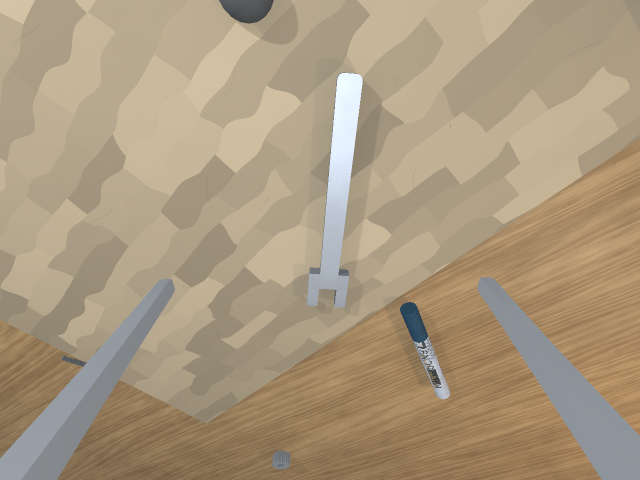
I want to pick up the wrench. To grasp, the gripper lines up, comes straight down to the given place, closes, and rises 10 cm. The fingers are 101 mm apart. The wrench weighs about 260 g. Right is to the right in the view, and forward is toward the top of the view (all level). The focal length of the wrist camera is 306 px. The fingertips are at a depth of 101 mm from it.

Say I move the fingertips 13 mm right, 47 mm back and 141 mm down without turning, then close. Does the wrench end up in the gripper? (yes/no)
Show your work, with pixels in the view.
Open fingertips: [277, 221] and [402, 220]
Their height above the table: 6 mm
Way in: clear.
The fingers overlap it by 3 mm from their tips.
Width at the pads: 15 mm
Once gripped, the pads press on it about 5° from head-on.
Weight: about 260 g
Center of mass: [334, 221], 1 mm horizontally from the middle of where it's gripped
The pads can hold that.
Answer: yes

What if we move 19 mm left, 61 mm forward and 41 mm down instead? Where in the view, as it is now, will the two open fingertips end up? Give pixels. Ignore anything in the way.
[128, 72] and [418, 68]

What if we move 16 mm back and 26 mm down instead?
[208, 275] and [442, 274]

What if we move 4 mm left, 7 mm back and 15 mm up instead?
[144, 333] and [481, 332]

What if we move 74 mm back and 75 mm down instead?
[247, 302] and [400, 301]

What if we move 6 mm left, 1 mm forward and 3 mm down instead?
[157, 275] and [456, 273]

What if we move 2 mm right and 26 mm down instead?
[205, 244] and [455, 242]

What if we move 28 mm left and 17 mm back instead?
[108, 321] and [388, 320]
